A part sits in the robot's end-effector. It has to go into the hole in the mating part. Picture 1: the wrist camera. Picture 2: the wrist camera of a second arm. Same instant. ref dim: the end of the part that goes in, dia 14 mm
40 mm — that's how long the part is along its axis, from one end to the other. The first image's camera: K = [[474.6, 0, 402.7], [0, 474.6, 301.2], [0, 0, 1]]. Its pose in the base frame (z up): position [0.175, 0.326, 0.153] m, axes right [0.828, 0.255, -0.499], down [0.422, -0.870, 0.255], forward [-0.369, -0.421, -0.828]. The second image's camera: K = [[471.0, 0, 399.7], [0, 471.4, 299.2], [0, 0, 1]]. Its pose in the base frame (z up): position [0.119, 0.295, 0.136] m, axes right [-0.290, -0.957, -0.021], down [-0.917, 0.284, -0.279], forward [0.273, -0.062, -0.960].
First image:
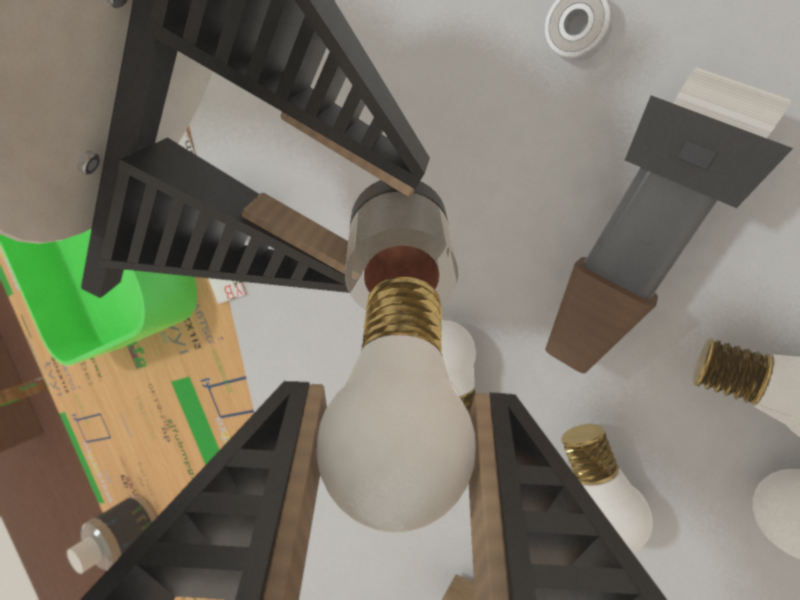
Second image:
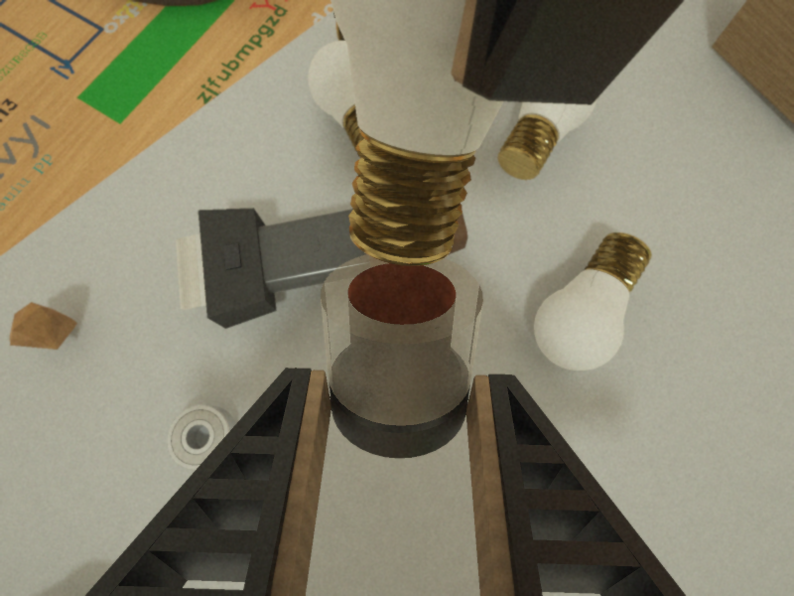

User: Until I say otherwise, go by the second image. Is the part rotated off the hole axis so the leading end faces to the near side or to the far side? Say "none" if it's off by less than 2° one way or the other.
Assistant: none

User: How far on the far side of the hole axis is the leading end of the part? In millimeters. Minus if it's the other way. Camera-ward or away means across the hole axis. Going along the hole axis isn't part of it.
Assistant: 0
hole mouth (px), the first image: (401, 277)
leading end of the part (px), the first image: (404, 302)
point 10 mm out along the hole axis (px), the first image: (403, 310)
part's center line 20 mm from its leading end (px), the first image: (399, 393)
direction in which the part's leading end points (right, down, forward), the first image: [0.04, -0.71, 0.70]
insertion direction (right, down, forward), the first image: [-0.03, -0.63, 0.78]
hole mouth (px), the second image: (401, 290)
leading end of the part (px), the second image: (400, 239)
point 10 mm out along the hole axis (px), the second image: (403, 226)
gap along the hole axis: 8 mm
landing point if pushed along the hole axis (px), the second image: (399, 290)
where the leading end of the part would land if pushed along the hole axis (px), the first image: (403, 276)

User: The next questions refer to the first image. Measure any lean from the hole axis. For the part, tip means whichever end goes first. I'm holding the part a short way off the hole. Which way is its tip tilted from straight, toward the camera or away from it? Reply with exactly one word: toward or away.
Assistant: toward
